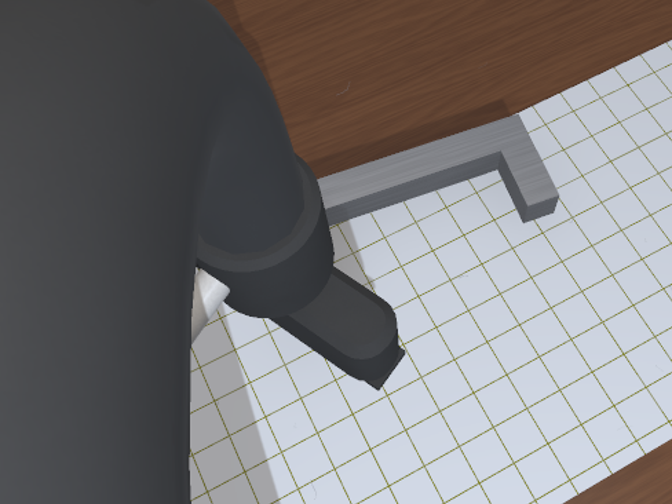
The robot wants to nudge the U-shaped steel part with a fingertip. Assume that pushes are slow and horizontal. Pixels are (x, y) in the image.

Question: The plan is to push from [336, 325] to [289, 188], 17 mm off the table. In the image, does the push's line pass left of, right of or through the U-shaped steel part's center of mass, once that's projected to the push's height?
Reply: Left of it

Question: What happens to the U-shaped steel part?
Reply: It slides, and turns clockwise by about 30° (seen from above).
